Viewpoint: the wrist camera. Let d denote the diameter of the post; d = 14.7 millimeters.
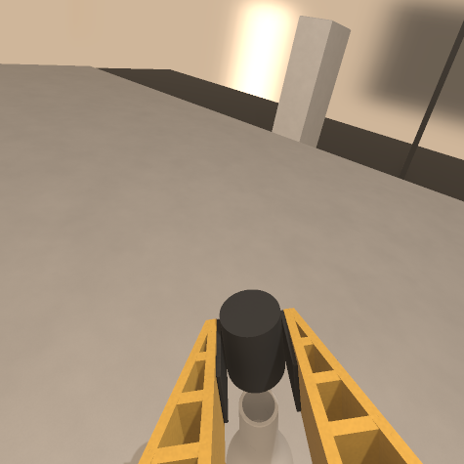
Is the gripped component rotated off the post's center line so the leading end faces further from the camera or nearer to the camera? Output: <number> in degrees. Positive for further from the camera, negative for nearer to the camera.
0

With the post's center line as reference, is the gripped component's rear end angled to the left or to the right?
left

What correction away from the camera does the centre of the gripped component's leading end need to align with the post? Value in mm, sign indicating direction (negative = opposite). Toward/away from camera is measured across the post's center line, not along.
+3

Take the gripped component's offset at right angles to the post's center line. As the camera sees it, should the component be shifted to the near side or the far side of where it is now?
the far side

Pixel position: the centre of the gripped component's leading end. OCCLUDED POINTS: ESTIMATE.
[256, 363]

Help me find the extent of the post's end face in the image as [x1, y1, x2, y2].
[238, 384, 278, 426]

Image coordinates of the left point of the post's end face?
[238, 403]

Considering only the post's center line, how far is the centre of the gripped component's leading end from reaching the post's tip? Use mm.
22 mm

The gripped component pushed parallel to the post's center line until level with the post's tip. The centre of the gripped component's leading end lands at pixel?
[257, 412]

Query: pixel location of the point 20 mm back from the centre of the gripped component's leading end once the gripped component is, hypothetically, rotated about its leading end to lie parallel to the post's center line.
[255, 315]
